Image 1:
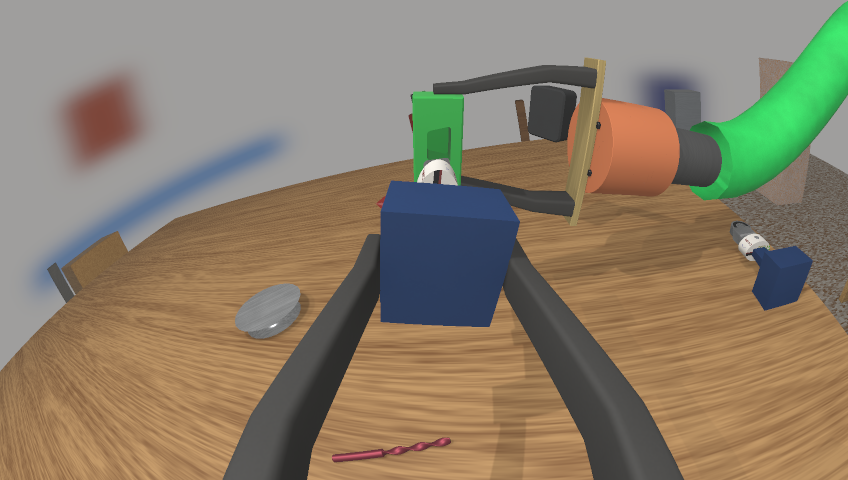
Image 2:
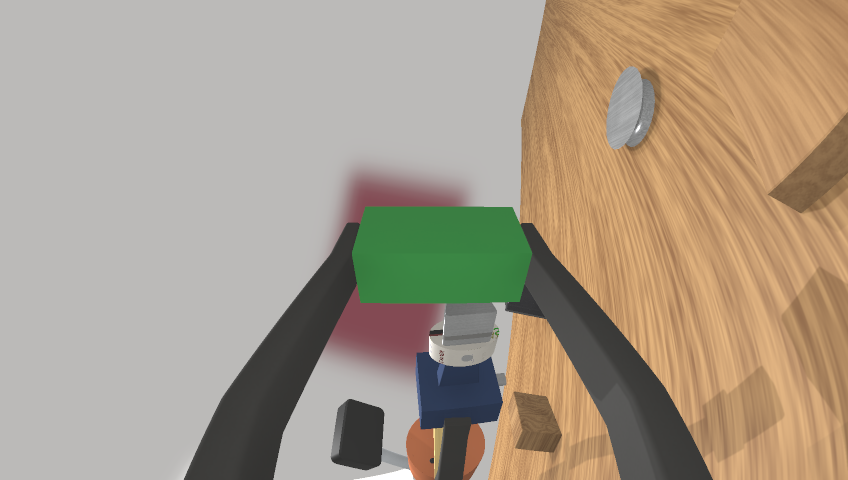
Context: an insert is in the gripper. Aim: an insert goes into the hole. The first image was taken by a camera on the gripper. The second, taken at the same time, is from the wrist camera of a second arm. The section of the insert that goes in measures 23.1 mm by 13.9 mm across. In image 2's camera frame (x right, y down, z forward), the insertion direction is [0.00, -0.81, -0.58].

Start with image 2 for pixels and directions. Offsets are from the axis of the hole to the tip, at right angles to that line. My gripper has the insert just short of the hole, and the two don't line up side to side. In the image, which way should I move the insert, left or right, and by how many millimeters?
Left, 12.0 mm

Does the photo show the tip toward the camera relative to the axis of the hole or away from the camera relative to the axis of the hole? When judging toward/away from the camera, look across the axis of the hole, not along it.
away

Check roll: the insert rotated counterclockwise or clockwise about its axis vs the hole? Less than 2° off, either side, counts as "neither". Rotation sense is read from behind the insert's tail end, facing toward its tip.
clockwise
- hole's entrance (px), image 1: (438, 145)
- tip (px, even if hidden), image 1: (435, 175)
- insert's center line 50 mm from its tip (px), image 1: (438, 219)
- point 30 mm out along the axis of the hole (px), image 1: (441, 162)
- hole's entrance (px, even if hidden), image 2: (441, 278)
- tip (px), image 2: (468, 302)
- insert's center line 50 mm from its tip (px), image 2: (459, 365)
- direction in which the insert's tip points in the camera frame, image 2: [0.00, -0.81, -0.58]
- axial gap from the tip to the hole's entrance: 16.7 mm
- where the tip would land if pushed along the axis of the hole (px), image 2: (472, 274)
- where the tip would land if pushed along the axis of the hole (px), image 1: (434, 165)

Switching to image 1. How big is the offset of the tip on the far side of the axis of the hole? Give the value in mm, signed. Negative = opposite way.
12.1

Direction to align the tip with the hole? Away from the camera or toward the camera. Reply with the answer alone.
toward

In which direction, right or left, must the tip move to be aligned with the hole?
right

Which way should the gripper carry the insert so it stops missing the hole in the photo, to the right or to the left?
It should carry it to the right.
